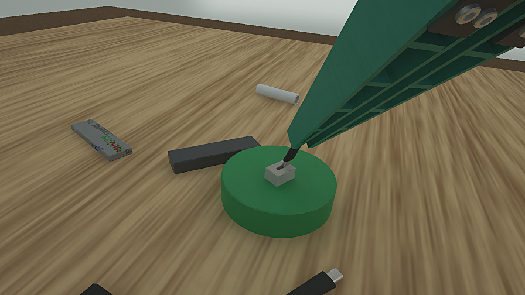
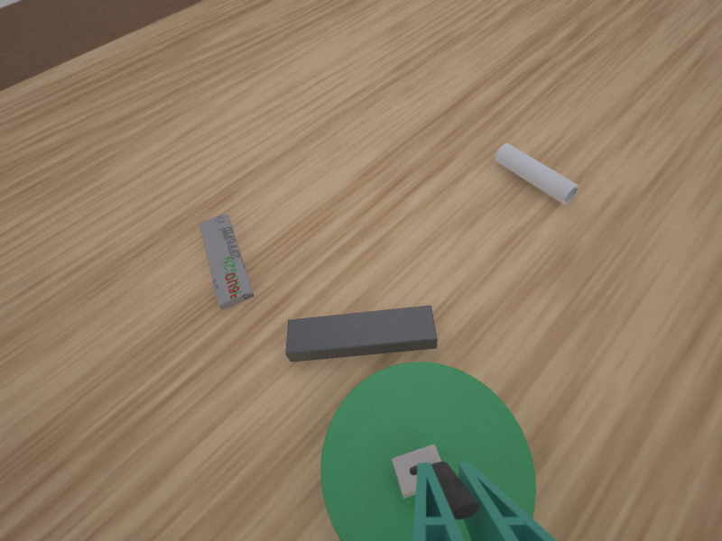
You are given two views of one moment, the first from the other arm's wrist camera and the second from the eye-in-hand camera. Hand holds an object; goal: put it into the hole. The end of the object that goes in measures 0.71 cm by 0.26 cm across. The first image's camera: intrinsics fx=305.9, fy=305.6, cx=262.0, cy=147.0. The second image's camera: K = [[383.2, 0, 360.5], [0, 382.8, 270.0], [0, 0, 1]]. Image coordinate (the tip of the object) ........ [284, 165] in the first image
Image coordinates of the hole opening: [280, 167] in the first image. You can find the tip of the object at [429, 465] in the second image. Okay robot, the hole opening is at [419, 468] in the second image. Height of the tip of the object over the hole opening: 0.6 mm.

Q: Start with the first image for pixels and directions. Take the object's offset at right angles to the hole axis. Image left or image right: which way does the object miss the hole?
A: Image right

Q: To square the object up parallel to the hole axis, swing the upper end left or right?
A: Left

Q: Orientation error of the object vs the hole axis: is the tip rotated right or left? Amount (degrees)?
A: 16° left

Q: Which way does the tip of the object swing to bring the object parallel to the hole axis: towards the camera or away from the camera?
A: Towards

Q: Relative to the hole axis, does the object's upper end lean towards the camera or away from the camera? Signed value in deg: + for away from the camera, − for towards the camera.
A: -14

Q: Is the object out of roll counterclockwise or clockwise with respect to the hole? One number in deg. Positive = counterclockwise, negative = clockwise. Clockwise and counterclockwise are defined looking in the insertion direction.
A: 3

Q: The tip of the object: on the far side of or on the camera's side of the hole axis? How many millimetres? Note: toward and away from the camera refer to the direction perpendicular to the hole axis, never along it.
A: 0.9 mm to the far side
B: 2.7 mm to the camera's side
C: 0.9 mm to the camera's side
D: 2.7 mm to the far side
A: D

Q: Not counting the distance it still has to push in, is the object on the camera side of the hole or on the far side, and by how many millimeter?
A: On the far side, 2.7 mm.

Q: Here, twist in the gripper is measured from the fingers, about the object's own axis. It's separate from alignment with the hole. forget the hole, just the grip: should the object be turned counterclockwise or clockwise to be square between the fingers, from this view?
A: clockwise

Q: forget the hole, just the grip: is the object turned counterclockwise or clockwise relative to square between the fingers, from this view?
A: counterclockwise
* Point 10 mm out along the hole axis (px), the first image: [282, 155]
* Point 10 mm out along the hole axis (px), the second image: [419, 463]
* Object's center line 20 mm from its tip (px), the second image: [440, 479]
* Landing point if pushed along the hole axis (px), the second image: [429, 466]
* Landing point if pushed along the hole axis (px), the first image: [284, 165]
